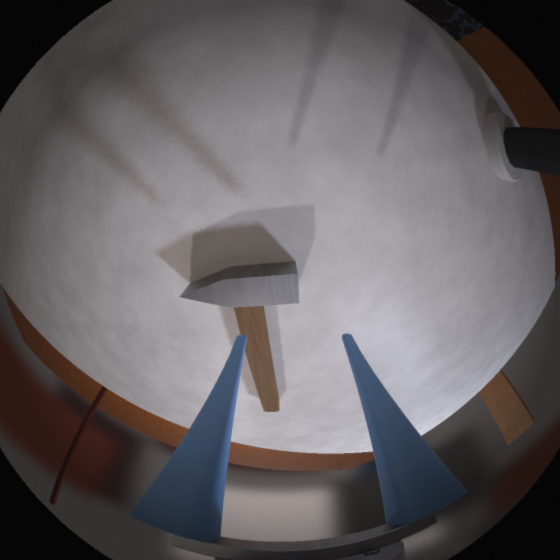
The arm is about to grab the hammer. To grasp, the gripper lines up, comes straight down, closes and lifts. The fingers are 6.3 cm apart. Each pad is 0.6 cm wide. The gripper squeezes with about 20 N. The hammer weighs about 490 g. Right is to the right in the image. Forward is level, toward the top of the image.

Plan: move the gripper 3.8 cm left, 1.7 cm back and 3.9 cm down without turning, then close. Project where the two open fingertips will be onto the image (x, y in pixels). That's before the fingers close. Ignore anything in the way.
(212, 320) and (283, 322)

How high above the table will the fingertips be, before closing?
2.8 cm

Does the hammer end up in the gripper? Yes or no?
No
